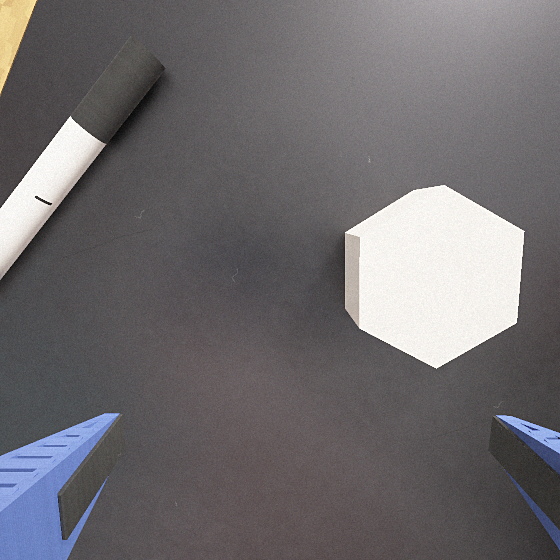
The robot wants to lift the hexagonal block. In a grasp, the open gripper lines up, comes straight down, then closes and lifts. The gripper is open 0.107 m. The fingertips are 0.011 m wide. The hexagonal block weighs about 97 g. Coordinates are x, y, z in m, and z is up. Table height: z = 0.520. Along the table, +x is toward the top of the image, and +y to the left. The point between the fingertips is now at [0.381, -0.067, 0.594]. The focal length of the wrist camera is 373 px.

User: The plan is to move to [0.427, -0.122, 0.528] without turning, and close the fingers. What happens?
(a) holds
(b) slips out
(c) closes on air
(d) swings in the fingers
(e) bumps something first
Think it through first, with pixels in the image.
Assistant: Open fingertips: [300, 249] and [539, 251]
Their height above the table: 0.008 m
Way in: clear.
The fingers overlap it by 0.023 m from their tips.
Width at the pads: 0.062 m
Once gripped, the pads press on it head-on.
Weight: about 97 g
Center of mass: [424, 274], 0.009 m horizontally from the middle of where it's gripped
The pads can hold that.
Answer: a

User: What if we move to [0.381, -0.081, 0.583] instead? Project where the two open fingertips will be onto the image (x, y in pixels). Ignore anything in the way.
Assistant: [180, 411] and [512, 413]

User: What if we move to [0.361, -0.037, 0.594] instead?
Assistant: [29, 491] and [386, 492]

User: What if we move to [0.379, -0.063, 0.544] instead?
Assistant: [163, 366] and [415, 367]

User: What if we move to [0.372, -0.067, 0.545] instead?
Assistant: [172, 384] and [423, 385]
